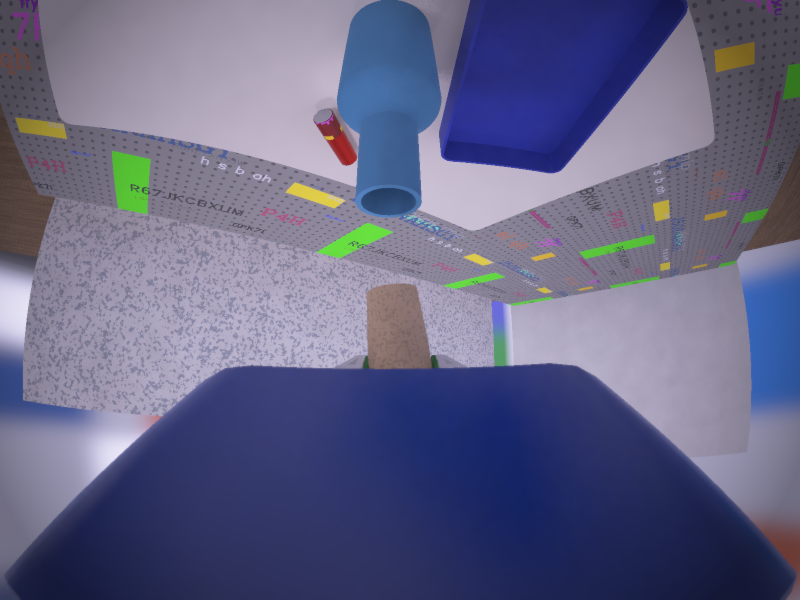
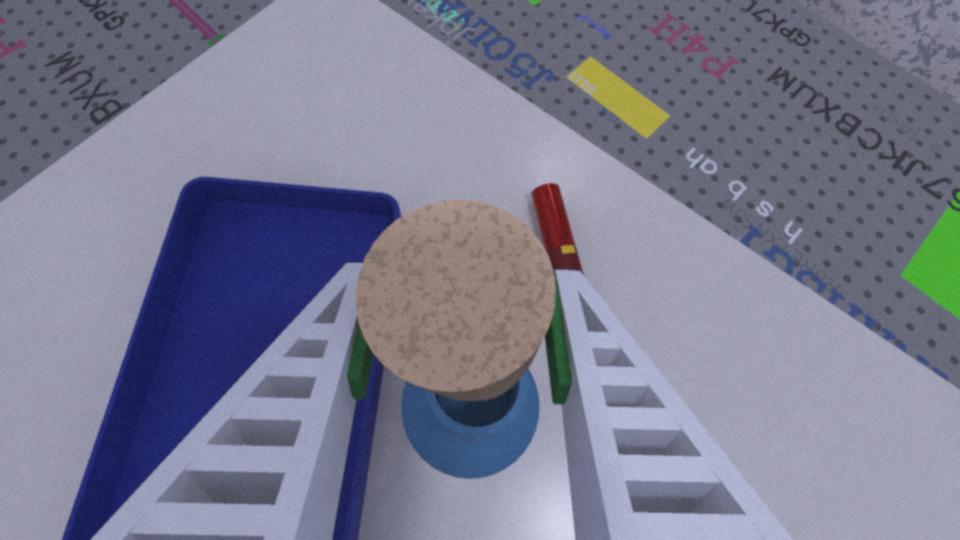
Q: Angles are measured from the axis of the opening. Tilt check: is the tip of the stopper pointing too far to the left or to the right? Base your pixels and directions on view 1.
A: left

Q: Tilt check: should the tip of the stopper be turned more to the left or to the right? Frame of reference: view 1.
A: right

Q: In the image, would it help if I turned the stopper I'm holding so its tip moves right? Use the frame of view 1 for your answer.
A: Yes

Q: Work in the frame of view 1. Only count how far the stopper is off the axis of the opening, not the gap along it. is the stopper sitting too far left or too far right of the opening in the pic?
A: too far right

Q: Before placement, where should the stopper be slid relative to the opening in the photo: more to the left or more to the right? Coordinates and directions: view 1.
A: It should be slid more to the left.

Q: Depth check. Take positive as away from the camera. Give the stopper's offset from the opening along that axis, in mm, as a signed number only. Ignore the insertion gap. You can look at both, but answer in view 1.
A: +1.0
